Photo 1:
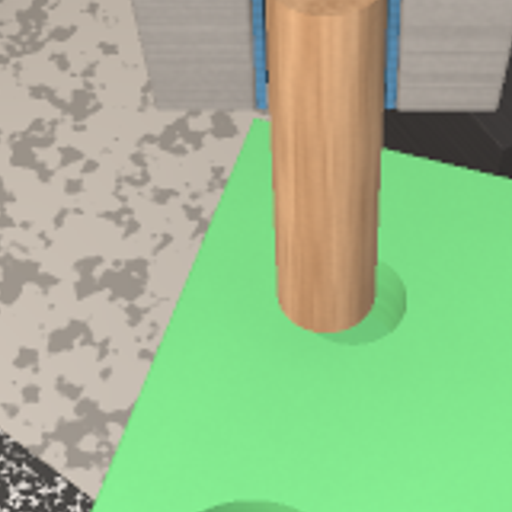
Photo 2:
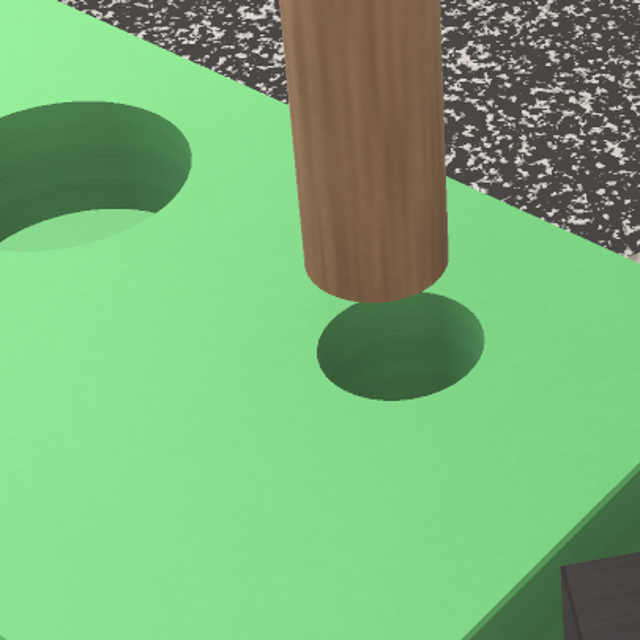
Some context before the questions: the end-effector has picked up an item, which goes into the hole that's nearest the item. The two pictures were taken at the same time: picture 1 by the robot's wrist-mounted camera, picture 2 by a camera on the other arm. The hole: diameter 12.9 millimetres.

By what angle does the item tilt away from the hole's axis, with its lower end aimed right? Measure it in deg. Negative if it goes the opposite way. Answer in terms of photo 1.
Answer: 2
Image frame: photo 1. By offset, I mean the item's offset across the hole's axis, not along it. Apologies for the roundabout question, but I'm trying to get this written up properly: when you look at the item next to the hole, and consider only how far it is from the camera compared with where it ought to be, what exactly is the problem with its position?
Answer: It's too close to the camera
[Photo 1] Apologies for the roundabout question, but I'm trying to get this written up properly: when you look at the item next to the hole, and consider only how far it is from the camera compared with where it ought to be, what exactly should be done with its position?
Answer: Move it farther from the camera
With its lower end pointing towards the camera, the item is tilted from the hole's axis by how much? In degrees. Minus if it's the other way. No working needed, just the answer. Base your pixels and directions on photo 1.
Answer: 2
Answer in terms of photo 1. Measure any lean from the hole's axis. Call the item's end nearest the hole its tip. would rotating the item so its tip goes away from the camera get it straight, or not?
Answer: yes
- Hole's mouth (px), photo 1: (351, 297)
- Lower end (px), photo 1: (326, 292)
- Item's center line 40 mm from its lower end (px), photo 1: (326, 33)
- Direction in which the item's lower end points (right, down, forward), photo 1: [0.00, 0.67, 0.74]
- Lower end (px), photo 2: (377, 258)
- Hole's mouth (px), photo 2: (401, 344)
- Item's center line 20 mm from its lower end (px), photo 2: (362, 37)
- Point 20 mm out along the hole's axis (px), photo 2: (375, 134)
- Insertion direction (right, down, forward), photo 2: [-0.05, 0.77, 0.63]
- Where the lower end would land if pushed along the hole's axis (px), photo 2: (383, 311)
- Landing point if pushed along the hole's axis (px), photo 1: (324, 319)
